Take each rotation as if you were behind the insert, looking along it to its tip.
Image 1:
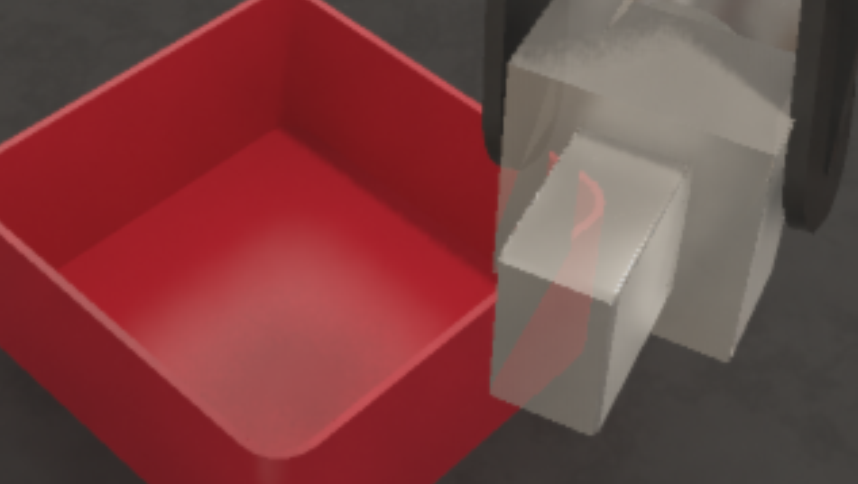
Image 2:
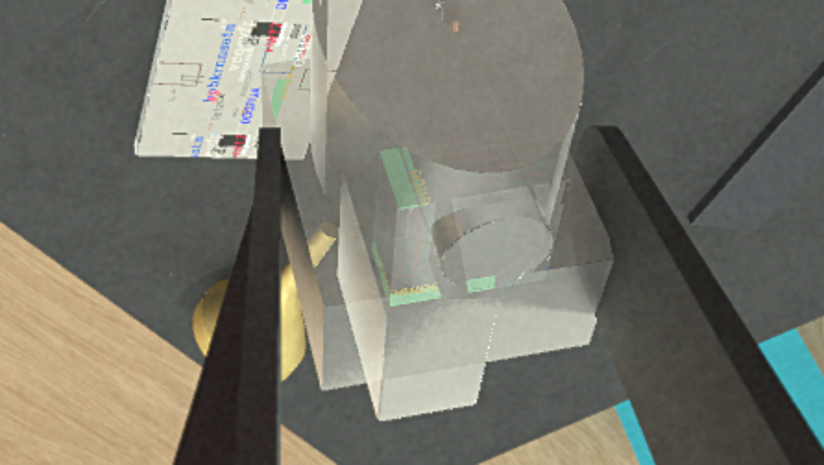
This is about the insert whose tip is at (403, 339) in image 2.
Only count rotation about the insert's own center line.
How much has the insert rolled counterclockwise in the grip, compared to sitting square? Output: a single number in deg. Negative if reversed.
11

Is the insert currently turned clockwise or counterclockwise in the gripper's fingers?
counterclockwise
